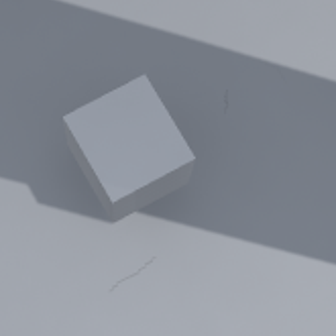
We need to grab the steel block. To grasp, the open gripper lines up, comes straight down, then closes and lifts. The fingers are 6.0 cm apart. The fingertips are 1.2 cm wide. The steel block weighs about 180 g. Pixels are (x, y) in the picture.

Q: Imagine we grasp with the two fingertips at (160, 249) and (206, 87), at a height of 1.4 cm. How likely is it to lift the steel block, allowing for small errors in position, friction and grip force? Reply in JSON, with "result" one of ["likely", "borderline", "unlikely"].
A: {"result": "unlikely"}
